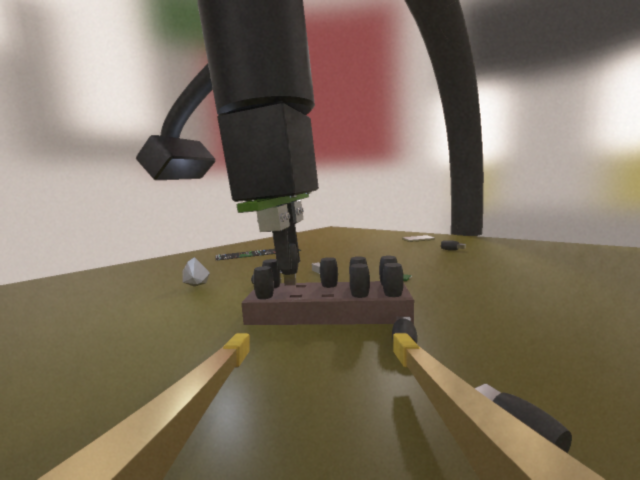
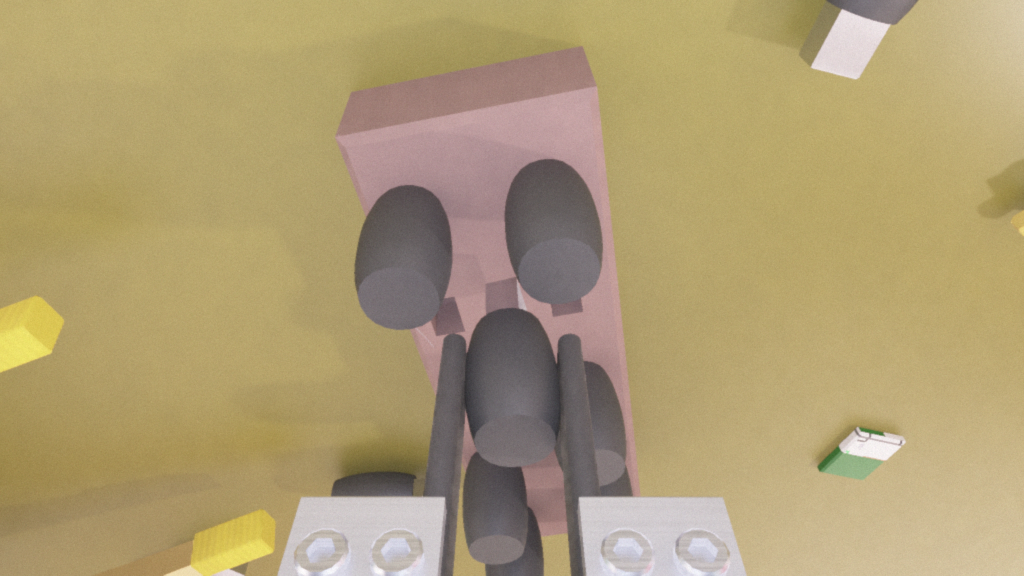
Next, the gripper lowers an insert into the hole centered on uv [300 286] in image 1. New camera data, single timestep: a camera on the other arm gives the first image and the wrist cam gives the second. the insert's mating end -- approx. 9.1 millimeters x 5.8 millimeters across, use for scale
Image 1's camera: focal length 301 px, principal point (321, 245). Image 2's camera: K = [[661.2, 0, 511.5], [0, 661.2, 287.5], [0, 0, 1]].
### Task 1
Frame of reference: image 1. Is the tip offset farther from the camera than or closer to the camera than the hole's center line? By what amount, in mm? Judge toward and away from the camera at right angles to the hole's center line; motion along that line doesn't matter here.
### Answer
9.0 mm closer

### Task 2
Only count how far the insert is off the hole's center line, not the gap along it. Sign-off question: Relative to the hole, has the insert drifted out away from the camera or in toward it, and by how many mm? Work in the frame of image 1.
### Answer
In toward the camera, 9.0 mm

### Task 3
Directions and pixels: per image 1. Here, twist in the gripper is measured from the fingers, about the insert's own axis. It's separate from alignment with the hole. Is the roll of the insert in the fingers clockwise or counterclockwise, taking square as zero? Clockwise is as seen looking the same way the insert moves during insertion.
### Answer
Counterclockwise

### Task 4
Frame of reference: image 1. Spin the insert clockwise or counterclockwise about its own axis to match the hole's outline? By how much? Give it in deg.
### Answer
3.7° clockwise

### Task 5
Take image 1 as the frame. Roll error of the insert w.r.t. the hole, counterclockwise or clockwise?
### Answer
Counterclockwise

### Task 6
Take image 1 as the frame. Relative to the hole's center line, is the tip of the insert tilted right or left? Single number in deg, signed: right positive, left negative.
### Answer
0.0

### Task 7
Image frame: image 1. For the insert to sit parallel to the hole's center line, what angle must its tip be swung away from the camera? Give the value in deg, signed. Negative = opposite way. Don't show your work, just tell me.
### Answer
0.0

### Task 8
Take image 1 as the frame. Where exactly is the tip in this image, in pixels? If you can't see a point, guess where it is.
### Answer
(290, 284)

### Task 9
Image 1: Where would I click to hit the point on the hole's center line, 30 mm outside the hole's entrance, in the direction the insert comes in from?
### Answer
(298, 251)

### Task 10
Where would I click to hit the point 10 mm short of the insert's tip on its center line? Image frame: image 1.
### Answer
(289, 272)

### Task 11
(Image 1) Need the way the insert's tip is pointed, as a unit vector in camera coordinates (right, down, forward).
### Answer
[0.05, 0.98, 0.18]

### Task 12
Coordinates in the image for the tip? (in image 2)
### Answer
(507, 297)

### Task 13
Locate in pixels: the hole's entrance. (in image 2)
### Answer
(564, 296)

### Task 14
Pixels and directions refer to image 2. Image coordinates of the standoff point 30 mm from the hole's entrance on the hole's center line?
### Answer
(584, 417)

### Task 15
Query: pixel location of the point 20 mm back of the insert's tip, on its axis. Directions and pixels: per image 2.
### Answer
(511, 378)

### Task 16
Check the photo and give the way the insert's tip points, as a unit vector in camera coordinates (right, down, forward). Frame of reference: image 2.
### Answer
[-0.04, -0.63, 0.77]

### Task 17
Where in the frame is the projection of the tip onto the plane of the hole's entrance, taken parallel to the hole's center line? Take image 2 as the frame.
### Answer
(506, 280)

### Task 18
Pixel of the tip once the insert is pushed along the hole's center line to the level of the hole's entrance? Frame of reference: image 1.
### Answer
(290, 290)

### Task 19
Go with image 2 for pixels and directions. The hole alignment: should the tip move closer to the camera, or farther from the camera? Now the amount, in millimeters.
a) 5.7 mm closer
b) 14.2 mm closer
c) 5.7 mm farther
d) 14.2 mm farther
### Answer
c

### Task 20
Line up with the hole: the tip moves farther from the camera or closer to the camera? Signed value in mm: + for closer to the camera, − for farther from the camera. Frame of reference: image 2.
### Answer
-5.7
